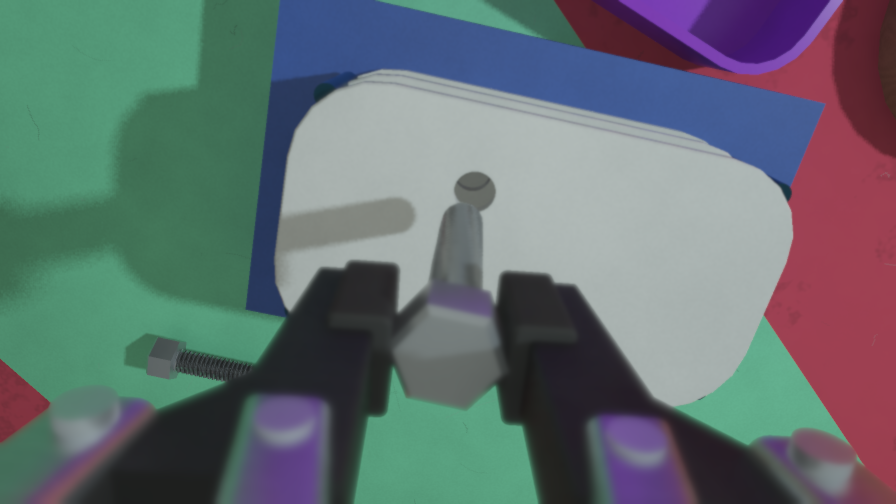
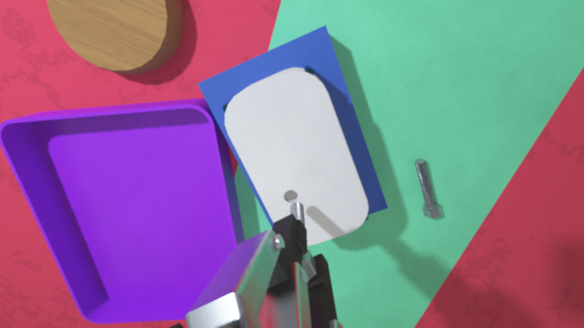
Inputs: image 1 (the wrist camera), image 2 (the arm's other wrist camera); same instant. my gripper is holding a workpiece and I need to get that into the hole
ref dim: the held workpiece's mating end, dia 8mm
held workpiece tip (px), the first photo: [462, 221]
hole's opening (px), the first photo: [474, 192]
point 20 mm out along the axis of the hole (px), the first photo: [477, 222]
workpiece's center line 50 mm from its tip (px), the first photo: [447, 355]
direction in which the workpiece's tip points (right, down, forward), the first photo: [0.06, -0.35, 0.94]
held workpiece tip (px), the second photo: [296, 207]
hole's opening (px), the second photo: [290, 196]
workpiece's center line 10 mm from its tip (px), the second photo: [297, 217]
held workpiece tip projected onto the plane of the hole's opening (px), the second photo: [296, 197]
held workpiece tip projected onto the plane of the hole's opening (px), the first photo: [461, 203]
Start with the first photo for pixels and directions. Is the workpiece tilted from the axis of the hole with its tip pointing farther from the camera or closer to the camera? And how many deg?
farther, 0.3 degrees
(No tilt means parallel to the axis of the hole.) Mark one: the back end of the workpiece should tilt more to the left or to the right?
right
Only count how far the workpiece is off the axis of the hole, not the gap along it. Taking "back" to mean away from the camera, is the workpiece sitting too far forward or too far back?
too far back
